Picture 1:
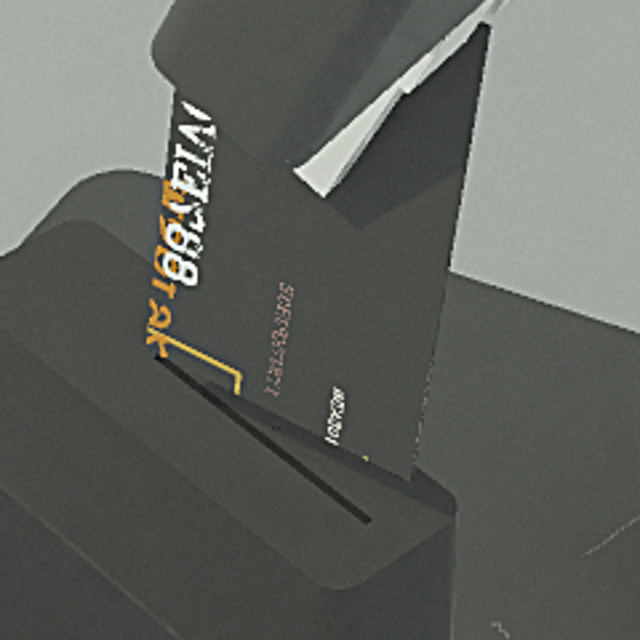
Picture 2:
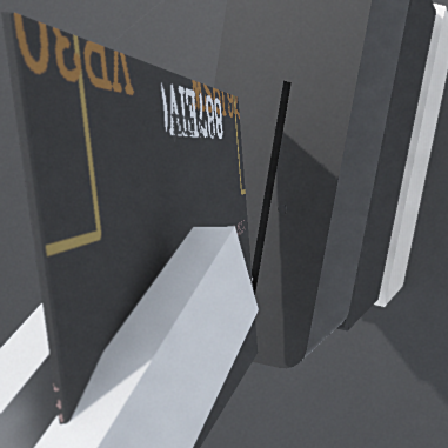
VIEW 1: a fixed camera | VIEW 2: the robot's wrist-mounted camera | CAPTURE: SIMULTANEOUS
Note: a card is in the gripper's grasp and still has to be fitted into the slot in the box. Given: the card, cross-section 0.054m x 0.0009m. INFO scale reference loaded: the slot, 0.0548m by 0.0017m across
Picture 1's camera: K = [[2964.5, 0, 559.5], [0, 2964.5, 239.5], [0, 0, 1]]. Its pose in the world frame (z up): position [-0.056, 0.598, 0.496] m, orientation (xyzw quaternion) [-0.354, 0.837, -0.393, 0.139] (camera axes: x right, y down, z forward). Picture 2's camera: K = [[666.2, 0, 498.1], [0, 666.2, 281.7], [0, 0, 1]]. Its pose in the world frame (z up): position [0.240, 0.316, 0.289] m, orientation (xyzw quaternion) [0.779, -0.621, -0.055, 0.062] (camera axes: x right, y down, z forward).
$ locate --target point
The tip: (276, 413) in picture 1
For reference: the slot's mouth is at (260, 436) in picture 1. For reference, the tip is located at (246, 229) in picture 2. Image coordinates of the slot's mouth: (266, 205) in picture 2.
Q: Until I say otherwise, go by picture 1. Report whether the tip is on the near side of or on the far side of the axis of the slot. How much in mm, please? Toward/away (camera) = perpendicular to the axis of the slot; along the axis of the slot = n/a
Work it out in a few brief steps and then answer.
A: Picture 1: tip at (276, 413), slot at (260, 436)
Picture 2: tip at (246, 229), slot at (266, 205)
Let g be the gap along the axis, d the offset away from picture 1's camera, and s the offset to the right in picture 1
s ≈ 2.9 mm
In picture 1 it looks 3.8 mm out along the axis: 0.71 g + 0.7 d = 3.8
In picture 2 it looks 4.9 mm out along the axis: 0.34 g - 0.82 d - 0.46 s = 4.9
Solving: g = 9.1 mm, d = -3.8 mm
Answer: Near side, 3.8 mm
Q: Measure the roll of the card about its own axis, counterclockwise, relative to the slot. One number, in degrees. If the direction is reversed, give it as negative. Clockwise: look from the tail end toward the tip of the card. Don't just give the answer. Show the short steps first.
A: Across its tip, its midline runs from (153, 350) to (404, 478)
Matched to the slot, that would run from (177, 338) to (381, 492)
So it's rolled about 13° counterclockwise
Answer: 13
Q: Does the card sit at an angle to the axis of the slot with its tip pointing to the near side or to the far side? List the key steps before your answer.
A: If it were straight, the card would be seen about 46° from end-on
It's seen about 54° from end-on
Its tail end leans 54 - 46 = 8° to the far side, so its tip points to the near side
Answer: Near side
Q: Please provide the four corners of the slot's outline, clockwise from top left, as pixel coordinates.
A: (155, 359), (163, 354), (370, 517), (363, 522)
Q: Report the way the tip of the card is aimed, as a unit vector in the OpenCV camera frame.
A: [-0.16, 0.83, 0.53]
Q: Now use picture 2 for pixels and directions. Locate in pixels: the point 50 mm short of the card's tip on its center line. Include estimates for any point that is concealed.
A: (176, 270)
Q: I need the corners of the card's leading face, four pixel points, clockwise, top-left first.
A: (234, 104), (238, 104), (257, 346), (253, 346)
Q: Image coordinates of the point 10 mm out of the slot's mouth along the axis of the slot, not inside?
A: (249, 207)
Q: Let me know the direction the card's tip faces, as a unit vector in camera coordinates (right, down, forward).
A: [-0.17, -0.19, 0.97]
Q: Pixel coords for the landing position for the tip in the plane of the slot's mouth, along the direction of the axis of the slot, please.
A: (261, 226)
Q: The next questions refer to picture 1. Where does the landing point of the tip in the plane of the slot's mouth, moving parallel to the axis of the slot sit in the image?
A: (277, 451)
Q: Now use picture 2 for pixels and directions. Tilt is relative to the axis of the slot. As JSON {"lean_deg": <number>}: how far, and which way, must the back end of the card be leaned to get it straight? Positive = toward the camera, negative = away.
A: {"lean_deg": -10}
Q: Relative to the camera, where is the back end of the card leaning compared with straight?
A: Toward the camera
